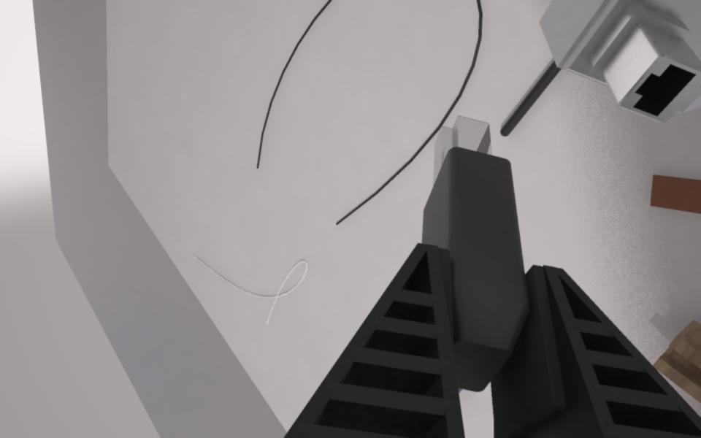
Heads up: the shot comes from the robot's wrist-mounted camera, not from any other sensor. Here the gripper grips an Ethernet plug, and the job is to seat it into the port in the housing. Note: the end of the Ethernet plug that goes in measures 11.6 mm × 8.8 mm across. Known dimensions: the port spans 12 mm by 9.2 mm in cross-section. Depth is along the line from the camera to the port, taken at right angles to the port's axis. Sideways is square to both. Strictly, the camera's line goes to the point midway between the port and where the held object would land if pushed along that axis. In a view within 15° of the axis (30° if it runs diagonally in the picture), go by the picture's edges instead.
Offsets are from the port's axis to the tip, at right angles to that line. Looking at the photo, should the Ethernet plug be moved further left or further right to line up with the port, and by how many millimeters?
Further right, 41 mm
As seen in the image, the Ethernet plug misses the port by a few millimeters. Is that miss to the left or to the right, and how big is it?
To the left, 41 mm
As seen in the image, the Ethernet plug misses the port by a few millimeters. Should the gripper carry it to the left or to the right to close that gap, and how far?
To the right, 41 mm
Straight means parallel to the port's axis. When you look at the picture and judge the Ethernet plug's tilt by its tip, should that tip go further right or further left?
The tip should go further left.
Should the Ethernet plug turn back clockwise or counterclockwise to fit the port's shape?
clockwise
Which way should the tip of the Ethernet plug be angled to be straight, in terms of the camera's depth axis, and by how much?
Toward the camera, 4°
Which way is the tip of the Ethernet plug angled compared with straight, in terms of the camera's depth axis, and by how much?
Away from the camera, 4°
